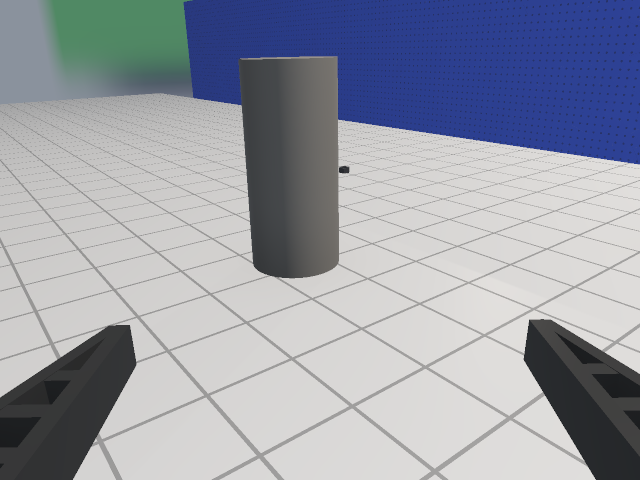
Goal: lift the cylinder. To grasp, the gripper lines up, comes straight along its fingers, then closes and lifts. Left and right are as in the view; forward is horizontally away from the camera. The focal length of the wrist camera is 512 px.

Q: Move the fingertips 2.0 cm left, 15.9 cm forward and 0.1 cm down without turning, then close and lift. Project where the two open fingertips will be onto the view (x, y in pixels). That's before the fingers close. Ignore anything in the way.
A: [199, 178] and [368, 175]

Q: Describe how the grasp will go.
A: It slips out as the fingers close.

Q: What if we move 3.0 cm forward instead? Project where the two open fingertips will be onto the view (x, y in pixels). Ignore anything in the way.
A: [170, 285] and [484, 281]

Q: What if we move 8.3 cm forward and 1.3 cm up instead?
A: [206, 190] and [443, 186]

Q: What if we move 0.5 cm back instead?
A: [126, 358] and [534, 353]

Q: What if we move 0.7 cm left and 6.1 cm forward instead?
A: [175, 245] and [436, 241]
